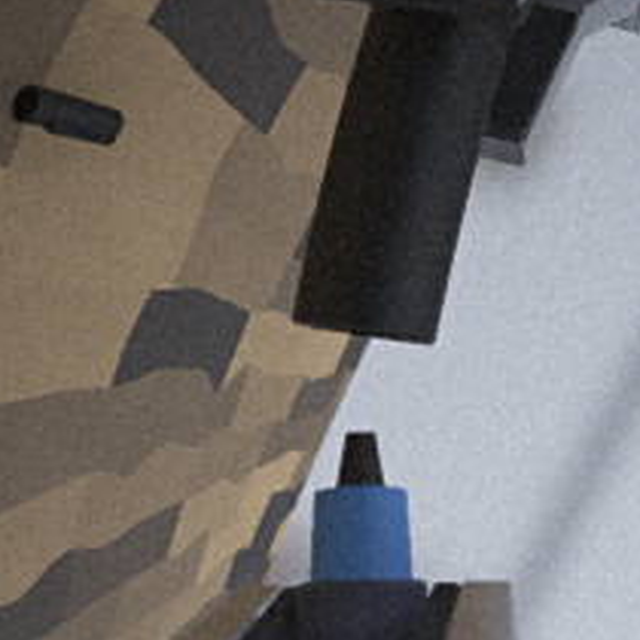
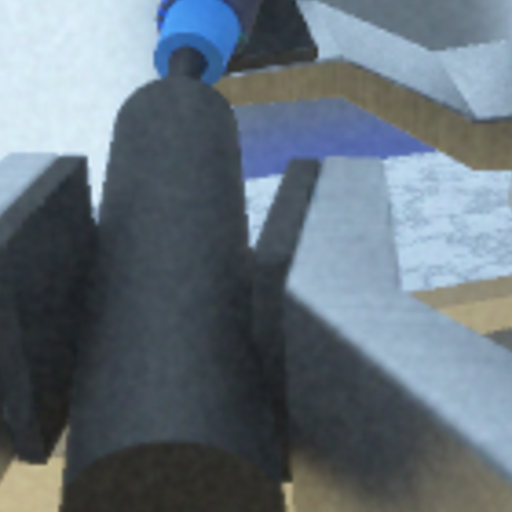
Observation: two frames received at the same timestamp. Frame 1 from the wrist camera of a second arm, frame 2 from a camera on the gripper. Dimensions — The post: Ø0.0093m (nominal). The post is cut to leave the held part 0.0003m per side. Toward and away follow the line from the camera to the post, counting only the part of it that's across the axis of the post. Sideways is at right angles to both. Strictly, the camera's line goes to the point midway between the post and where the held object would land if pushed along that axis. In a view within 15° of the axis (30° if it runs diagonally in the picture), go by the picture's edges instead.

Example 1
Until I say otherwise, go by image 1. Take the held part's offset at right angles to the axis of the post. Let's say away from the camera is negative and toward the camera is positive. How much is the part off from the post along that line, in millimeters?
+2 mm
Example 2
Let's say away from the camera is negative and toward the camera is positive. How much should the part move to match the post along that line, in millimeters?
-2 mm
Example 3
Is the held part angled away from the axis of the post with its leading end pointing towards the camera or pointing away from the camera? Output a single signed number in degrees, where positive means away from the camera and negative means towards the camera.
+16
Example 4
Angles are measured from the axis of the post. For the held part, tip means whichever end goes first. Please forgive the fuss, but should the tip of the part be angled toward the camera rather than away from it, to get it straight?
Yes
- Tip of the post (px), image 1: (360, 433)
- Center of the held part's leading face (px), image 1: (362, 333)
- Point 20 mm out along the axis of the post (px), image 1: (366, 231)
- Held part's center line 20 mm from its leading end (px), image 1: (411, 124)
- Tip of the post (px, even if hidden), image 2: (178, 88)
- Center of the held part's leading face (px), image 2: (175, 133)
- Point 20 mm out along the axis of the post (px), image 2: (134, 208)
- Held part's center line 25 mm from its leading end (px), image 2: (171, 260)
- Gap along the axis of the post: 9 mm
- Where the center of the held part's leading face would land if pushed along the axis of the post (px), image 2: (193, 85)
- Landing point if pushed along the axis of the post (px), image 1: (361, 429)
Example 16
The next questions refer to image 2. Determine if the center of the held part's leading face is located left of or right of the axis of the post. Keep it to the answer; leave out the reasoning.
Right
